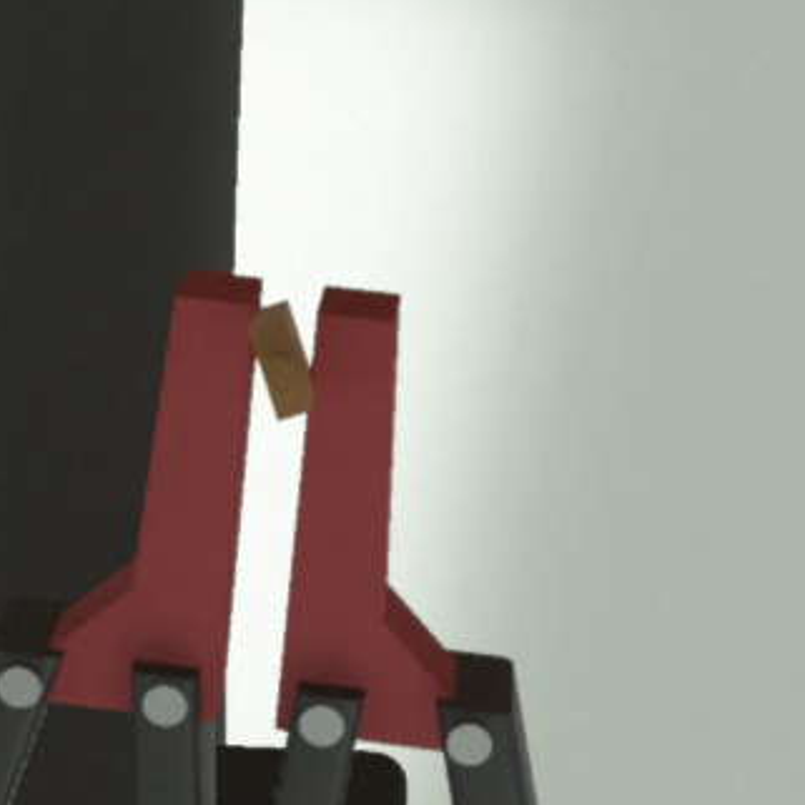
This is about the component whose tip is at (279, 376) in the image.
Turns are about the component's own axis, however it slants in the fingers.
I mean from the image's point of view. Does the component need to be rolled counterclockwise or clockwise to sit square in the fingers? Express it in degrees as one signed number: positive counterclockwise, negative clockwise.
-24
